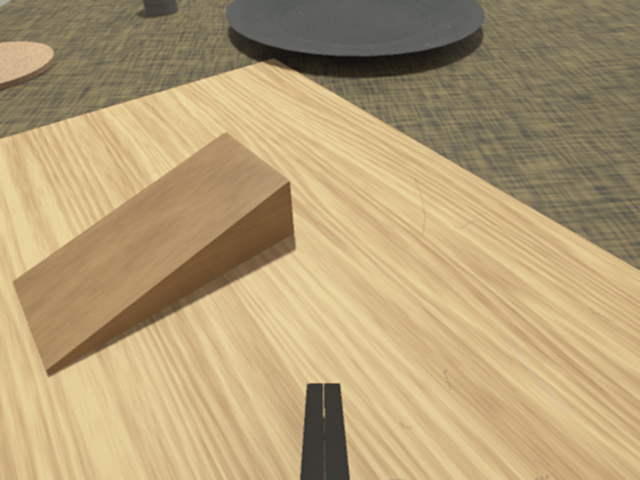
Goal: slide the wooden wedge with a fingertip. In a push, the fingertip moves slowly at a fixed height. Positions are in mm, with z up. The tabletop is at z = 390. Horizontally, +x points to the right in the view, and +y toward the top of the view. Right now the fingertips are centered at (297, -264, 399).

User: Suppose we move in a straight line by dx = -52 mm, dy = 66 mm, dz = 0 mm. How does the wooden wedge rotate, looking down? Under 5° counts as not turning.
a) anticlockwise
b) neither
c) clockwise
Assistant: b
